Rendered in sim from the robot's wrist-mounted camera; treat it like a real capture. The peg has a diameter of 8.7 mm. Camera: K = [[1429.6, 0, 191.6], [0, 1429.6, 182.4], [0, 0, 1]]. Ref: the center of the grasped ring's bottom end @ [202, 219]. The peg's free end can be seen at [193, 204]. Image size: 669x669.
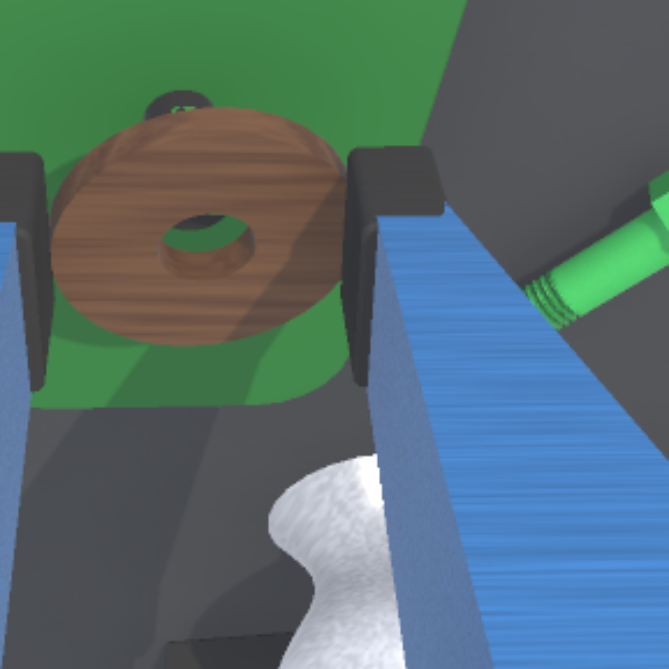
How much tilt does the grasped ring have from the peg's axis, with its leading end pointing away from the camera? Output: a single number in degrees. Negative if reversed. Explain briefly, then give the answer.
Leading end at [202, 219]
10 mm back along its center line: [213, 287]
If it were straight, that would be at [213, 287]
The difference has a component of 0.0 px away from the camera
At about 6.04 px/mm, that's 0.0 / 6.04 = 0.0 mm
Its tail end leans asin(0.0 / 10) = 0° that way
=> 0

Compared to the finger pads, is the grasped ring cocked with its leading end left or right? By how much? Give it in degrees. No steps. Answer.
Left, 6°

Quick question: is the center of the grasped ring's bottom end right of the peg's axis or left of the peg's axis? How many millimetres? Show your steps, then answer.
Leading end at [202, 219], peg at [193, 204]
Gap along the axis ≈ 2.4 mm
Pushed straight on, it lands at [199, 203]
Its miss has a component of 6.1 px right
Scale that way ≈ 8.9 px/mm
Offset = 6.1 / 8.9 = 0.7 mm
=> Right, 0.7 mm
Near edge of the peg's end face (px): [189, 178]
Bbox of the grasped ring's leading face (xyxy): [49, 106, 352, 316]
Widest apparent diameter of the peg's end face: 77 px
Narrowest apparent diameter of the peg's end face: 52 px
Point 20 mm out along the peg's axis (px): [216, 344]
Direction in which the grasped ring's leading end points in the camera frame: [-0.12, -0.71, 0.70]
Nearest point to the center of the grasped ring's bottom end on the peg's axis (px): [196, 220]
